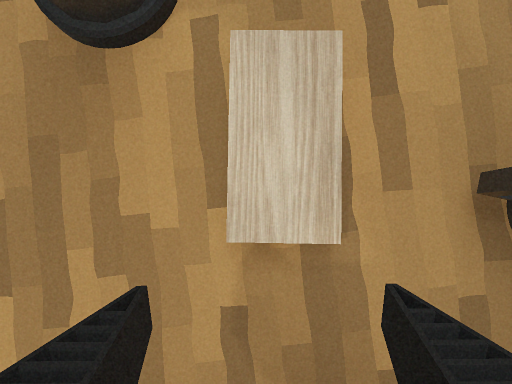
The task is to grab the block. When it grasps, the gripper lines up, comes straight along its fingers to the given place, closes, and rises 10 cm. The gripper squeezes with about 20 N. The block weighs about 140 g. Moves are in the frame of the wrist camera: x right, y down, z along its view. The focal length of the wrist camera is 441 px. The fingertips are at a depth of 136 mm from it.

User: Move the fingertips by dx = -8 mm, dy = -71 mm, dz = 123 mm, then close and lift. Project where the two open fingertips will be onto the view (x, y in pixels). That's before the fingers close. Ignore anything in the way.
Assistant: [186, 132] and [309, 131]

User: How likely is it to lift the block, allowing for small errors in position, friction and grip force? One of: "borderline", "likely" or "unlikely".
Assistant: unlikely

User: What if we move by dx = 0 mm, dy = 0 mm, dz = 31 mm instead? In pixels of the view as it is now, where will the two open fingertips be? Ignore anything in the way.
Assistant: [169, 286] and [359, 284]

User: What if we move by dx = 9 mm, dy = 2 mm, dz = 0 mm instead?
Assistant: [177, 312] and [411, 310]

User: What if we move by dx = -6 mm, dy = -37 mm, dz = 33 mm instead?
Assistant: [153, 188] and [341, 185]

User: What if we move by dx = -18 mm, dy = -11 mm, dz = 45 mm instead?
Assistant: [133, 250] and [308, 249]

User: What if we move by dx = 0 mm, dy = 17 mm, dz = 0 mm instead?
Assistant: [149, 361] and [383, 359]

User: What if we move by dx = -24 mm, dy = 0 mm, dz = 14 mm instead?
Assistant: [88, 296] and [299, 294]

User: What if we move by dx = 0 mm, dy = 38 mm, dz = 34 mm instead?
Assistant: [170, 382] and [357, 381]
